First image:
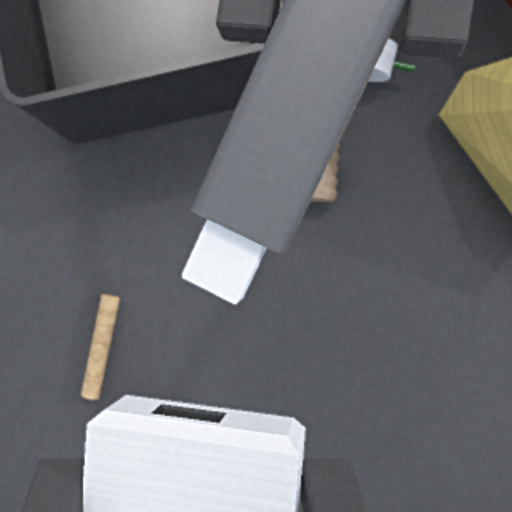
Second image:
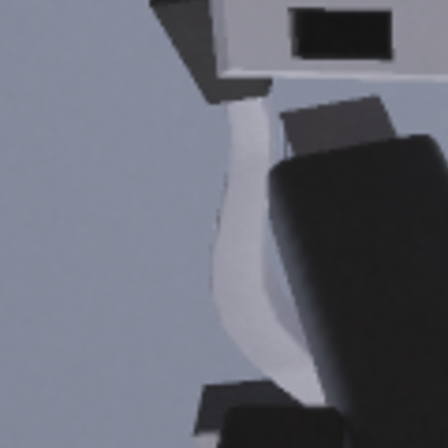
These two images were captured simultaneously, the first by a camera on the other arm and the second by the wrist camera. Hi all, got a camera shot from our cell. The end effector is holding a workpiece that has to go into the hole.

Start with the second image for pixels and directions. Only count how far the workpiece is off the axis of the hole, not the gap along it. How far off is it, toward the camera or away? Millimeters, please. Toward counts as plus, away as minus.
+2.0 mm

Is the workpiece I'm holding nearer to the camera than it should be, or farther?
It's nearer than it should be.

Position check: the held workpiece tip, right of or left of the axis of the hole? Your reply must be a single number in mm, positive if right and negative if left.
1.7

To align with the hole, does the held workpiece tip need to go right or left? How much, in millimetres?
left, 1.7 mm
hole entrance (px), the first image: (189, 413)
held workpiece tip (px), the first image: (211, 289)
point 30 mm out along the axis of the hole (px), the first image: (201, 250)
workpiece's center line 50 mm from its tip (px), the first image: (332, 30)
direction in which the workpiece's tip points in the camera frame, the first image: [-0.41, 0.90, 0.16]
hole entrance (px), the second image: (340, 34)
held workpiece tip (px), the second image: (329, 123)
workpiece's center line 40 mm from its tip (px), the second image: (431, 374)
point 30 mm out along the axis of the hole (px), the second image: (300, 169)
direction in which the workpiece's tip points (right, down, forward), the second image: [-0.27, -0.45, 0.85]
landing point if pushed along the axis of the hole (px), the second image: (357, 24)
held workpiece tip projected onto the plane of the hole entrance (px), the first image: (202, 412)
